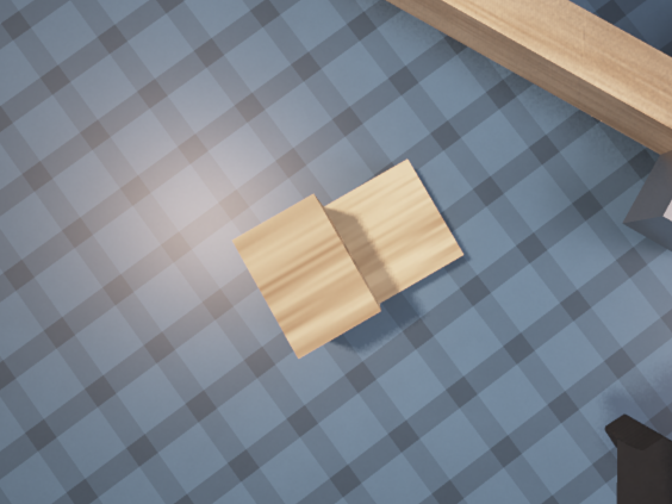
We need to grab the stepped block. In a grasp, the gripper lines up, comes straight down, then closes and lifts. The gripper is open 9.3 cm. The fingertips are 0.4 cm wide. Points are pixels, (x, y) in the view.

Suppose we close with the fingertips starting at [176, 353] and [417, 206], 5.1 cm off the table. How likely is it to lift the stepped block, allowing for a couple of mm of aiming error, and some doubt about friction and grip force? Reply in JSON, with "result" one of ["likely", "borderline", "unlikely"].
{"result": "unlikely"}
